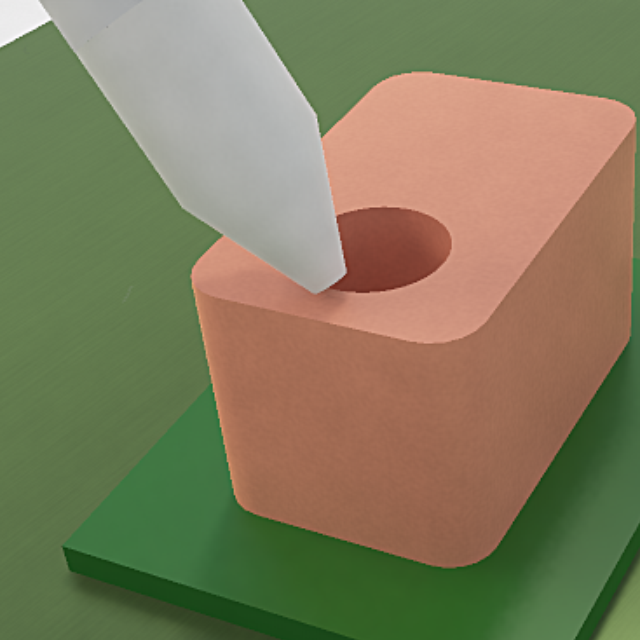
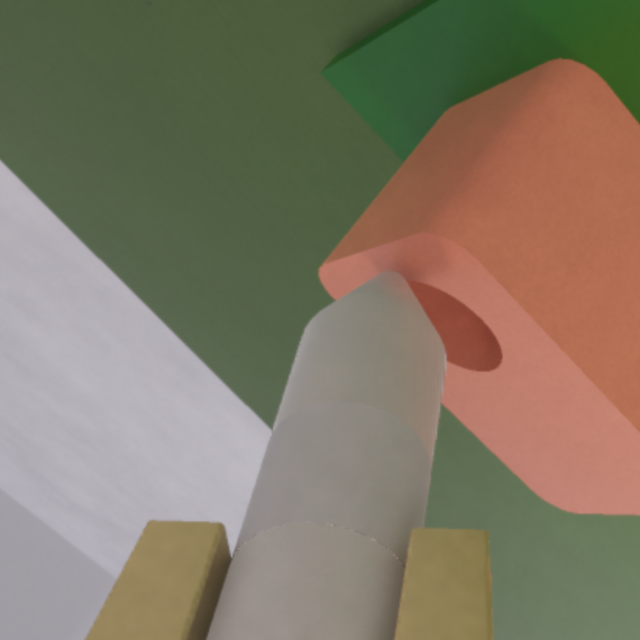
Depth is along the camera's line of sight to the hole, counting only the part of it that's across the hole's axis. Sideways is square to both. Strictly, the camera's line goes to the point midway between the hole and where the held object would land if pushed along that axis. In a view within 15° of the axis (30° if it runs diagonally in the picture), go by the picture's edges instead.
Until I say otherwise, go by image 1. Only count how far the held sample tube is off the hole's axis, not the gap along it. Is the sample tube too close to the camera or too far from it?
Too close
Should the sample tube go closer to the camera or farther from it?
Farther
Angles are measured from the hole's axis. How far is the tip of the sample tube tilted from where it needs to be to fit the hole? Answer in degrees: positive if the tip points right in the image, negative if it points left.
+27°
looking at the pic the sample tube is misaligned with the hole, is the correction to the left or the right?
to the right
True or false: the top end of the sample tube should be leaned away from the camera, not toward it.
False
